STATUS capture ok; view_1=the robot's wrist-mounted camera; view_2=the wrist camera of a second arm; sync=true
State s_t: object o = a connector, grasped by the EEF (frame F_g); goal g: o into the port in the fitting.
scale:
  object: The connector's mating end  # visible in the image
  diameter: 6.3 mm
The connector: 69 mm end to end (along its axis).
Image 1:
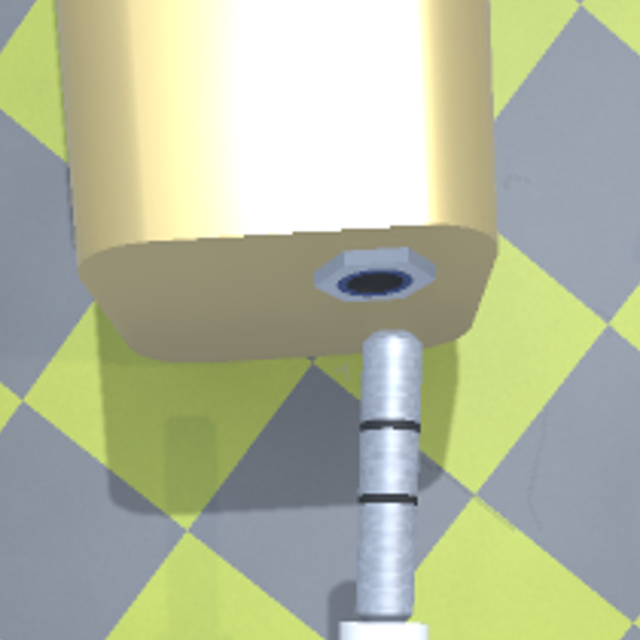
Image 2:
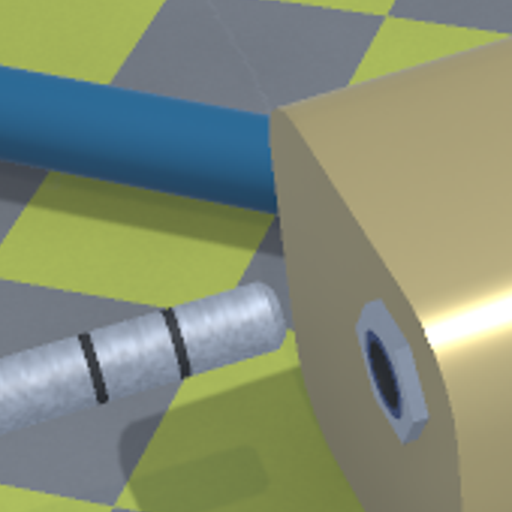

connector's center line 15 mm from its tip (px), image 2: (115, 361)
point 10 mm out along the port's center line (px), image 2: (284, 408)
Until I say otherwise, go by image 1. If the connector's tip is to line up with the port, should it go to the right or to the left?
left
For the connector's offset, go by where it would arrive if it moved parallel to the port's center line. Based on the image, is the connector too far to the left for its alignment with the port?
No
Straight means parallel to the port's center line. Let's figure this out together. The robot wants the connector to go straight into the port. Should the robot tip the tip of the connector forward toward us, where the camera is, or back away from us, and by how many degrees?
Back away from us, 2 degrees.
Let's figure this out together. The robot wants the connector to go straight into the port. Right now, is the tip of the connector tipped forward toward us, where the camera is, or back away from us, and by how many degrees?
Forward toward us, 2 degrees.
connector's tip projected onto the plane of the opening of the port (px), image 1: (388, 239)
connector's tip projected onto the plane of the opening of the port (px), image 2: (378, 279)
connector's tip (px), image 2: (278, 312)
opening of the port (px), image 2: (384, 374)
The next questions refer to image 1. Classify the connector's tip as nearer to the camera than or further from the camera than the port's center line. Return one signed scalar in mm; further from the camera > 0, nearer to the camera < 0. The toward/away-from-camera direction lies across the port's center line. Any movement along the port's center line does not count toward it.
-13
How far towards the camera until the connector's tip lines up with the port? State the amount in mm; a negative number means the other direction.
-13
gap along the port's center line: 10 mm
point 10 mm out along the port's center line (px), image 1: (379, 372)
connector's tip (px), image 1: (392, 335)
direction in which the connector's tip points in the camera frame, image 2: [0.93, -0.28, 0.23]
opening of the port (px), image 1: (375, 283)
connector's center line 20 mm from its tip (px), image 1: (387, 529)
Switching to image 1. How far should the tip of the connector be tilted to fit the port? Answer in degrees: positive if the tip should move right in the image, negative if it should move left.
-5°
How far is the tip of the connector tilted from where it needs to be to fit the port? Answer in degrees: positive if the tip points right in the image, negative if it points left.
+5°
